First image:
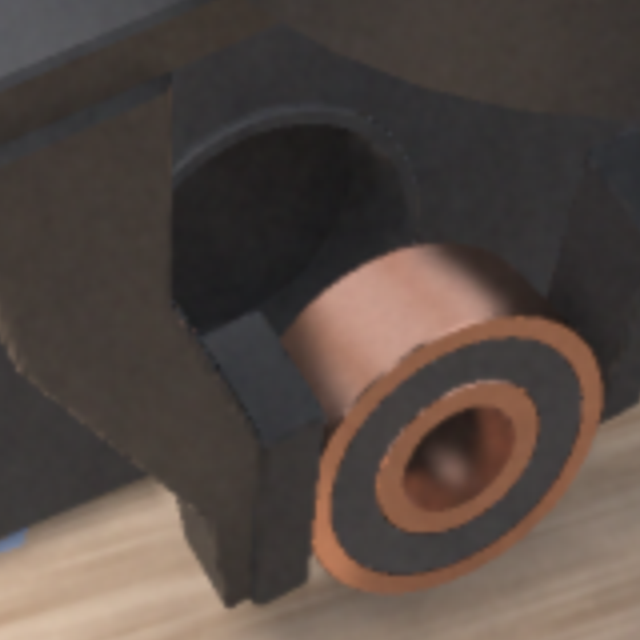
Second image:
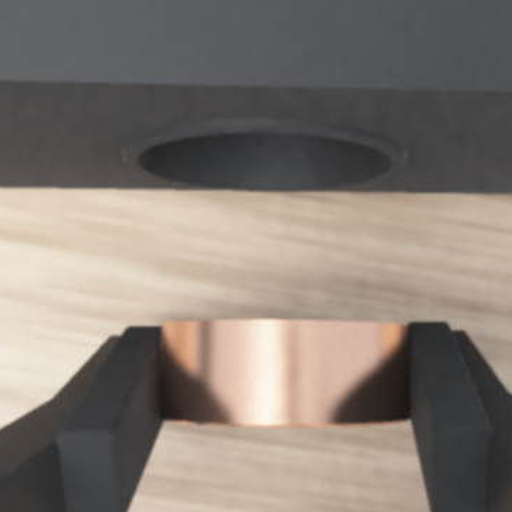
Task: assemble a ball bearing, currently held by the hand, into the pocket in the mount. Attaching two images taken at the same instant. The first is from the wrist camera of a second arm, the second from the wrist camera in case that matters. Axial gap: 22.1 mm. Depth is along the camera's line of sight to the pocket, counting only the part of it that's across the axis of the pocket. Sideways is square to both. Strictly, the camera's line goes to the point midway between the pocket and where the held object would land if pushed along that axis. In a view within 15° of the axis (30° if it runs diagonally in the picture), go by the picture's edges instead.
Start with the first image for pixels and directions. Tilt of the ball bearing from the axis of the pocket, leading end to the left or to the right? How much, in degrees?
Right, 1 degree
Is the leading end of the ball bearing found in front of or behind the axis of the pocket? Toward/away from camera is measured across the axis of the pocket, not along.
Behind
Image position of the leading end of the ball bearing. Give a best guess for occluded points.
[395, 383]
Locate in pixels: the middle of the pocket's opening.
[270, 262]
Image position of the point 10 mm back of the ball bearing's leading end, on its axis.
[444, 441]
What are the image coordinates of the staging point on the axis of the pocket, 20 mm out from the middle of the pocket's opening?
[359, 365]
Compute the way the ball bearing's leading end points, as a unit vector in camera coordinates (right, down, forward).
[-0.48, -0.50, 0.72]
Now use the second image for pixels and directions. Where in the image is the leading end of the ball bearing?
[286, 326]
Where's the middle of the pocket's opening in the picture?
[265, 165]
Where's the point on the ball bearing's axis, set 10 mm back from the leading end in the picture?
[286, 398]
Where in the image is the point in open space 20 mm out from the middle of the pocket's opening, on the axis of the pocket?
[265, 310]
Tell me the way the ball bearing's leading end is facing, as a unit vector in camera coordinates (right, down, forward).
[0.01, -1.00, 0.05]
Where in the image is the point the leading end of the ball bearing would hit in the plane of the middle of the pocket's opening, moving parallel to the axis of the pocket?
[286, 169]
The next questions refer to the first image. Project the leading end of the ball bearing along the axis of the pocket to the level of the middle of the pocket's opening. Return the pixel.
[295, 269]
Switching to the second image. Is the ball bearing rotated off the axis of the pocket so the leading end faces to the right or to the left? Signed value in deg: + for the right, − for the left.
1
